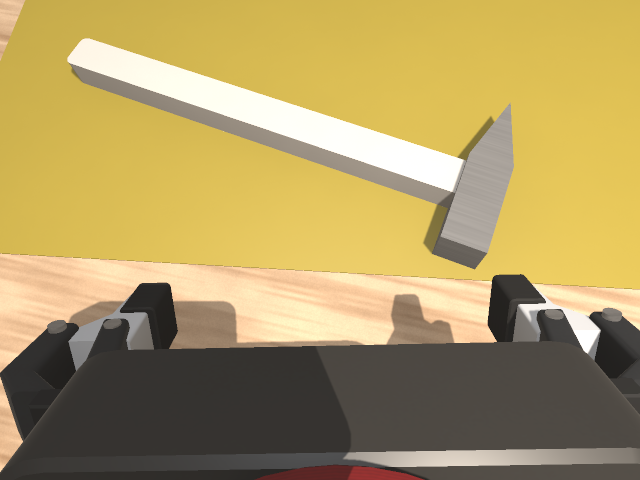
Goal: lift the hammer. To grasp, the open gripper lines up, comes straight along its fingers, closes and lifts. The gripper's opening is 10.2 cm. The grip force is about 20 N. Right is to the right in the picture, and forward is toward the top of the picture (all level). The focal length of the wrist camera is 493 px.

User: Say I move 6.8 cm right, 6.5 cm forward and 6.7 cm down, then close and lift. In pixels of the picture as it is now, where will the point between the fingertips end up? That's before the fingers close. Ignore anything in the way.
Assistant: (467, 213)

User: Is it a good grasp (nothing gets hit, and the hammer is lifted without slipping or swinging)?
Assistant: No.
